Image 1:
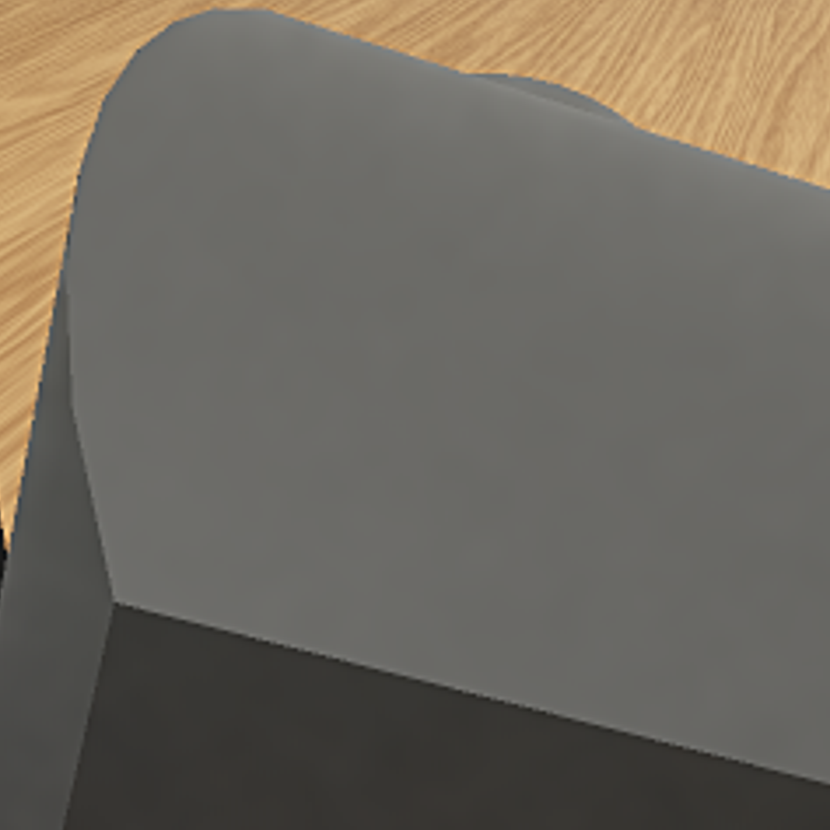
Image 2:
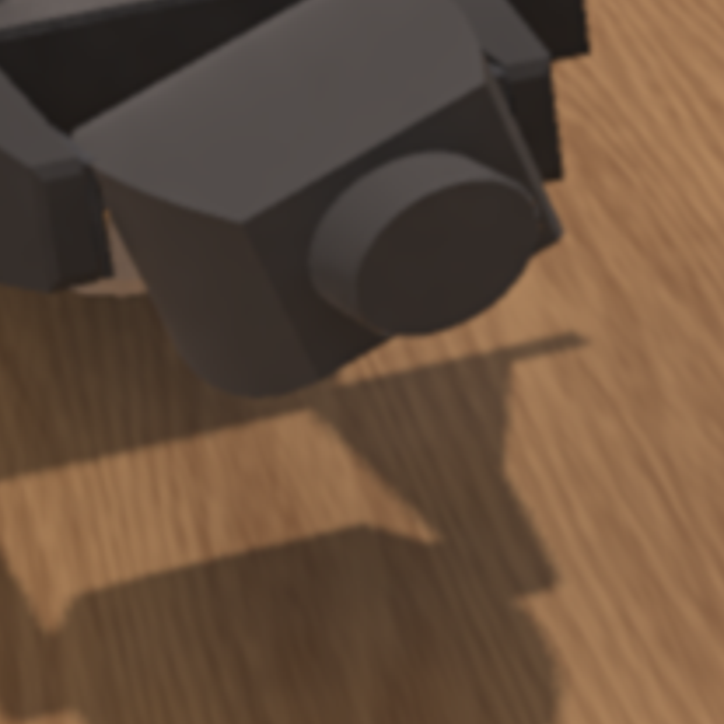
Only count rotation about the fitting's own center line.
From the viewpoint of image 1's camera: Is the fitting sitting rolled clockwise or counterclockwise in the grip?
Clockwise
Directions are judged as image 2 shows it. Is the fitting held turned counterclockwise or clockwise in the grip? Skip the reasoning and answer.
Counterclockwise
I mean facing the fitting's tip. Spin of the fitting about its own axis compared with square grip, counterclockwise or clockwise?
Counterclockwise
